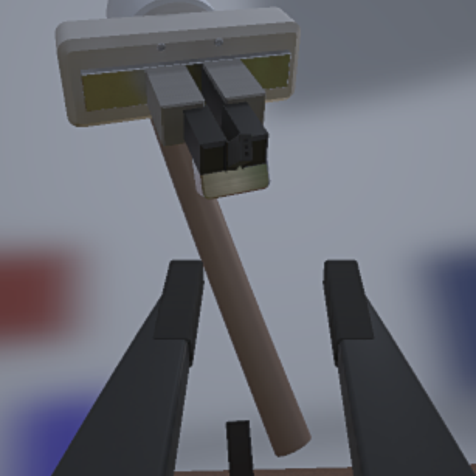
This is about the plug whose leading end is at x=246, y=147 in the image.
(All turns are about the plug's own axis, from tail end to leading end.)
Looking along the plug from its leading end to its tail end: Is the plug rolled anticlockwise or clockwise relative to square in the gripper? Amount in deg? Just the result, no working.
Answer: clockwise, 9 degrees
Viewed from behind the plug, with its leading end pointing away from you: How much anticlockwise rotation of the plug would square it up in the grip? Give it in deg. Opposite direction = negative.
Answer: -9
